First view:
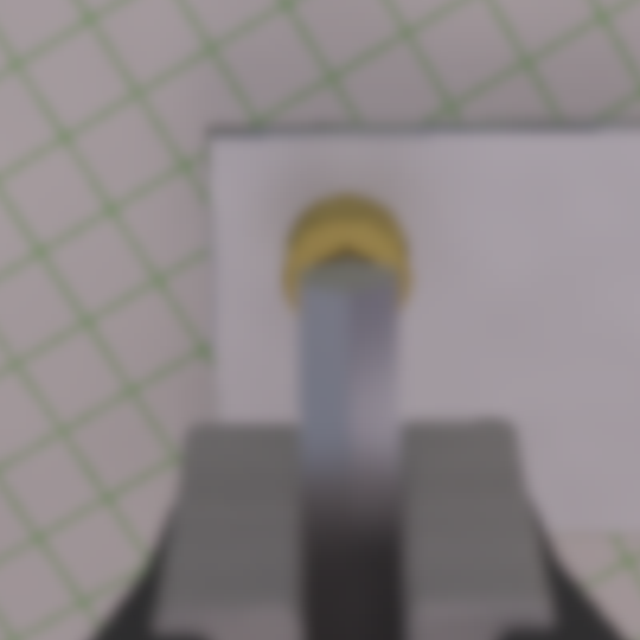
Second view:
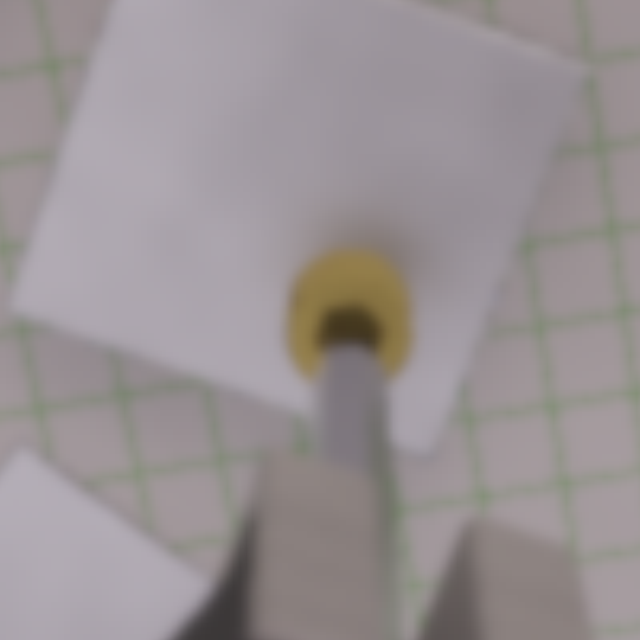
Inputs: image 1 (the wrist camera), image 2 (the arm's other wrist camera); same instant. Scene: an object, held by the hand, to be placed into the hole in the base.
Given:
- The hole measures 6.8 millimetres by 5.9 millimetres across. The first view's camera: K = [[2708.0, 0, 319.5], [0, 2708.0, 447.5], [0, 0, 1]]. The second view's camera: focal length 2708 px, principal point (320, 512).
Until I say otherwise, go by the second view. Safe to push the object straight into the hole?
Yes. It's lined up and straight, so push it straight in.
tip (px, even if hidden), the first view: (348, 320)
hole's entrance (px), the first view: (347, 281)
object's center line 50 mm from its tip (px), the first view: (352, 543)
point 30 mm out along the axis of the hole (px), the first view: (349, 388)
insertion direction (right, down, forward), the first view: [0.00, -0.34, 0.94]
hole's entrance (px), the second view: (349, 337)
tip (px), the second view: (349, 377)
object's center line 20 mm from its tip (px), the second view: (351, 453)
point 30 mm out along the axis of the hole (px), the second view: (350, 448)
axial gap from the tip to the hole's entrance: 11.7 mm
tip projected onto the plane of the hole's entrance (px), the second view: (349, 336)
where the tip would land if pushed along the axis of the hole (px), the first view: (347, 281)
